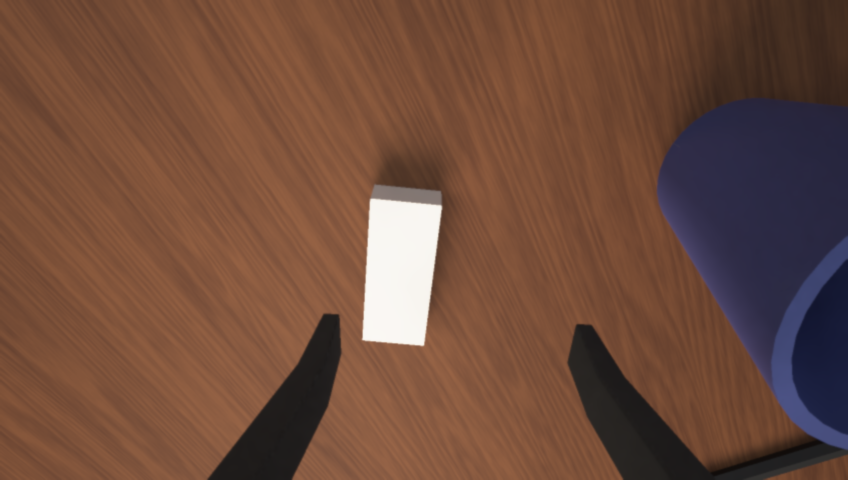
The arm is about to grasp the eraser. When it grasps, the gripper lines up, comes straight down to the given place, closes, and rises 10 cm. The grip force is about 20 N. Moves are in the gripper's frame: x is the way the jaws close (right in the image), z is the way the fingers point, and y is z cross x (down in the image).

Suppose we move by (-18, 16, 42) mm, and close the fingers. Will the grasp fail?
No

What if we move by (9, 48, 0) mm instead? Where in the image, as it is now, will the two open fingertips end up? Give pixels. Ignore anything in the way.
(374, 460) and (571, 468)

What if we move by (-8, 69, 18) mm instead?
(333, 455) and (500, 462)

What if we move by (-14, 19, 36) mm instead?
(319, 310) and (494, 317)

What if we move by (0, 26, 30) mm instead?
(358, 339) and (535, 346)
